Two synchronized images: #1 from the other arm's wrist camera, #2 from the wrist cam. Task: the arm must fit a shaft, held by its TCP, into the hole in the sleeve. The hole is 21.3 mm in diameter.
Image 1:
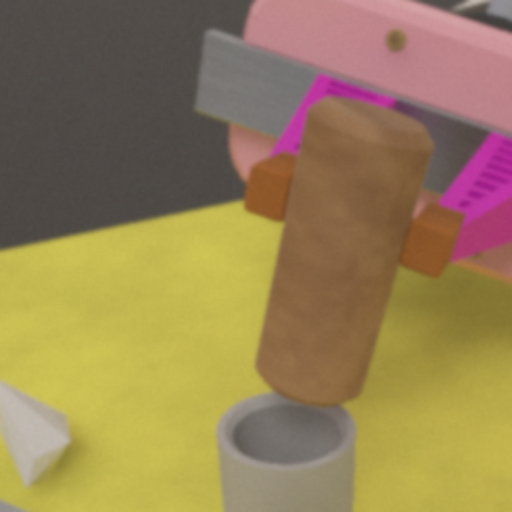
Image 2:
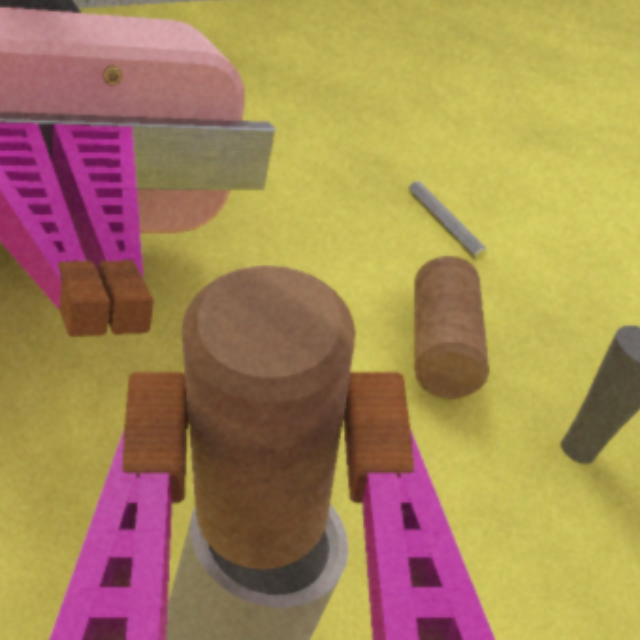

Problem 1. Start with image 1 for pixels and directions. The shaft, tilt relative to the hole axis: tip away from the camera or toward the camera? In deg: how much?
Toward, 4°

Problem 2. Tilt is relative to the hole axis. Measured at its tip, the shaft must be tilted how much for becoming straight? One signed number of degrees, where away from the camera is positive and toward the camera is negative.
+4°

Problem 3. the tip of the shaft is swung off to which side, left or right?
left

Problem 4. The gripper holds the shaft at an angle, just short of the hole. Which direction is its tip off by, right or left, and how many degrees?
Left, 13 degrees

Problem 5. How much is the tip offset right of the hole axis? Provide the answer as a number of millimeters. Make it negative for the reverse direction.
4

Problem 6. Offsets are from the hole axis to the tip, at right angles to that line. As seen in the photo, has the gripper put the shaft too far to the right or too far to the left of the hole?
It has put it too far to the right.
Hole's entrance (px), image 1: (286, 428)
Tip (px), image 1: (307, 383)
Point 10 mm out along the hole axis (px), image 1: (285, 384)
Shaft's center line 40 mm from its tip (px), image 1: (360, 172)
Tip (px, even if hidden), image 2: (261, 512)
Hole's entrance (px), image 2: (270, 534)
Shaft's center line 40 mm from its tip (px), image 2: (267, 364)
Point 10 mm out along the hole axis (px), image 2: (283, 499)
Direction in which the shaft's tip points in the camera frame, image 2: [0.00, 0.62, 0.78]
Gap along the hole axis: 9 mm
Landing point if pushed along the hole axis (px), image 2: (250, 545)
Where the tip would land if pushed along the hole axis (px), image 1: (307, 424)

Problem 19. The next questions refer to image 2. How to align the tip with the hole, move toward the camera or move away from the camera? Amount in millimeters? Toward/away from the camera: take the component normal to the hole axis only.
Away, 3 mm

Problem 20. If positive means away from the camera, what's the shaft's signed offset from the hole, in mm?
-3 mm

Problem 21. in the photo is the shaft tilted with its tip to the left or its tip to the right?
right
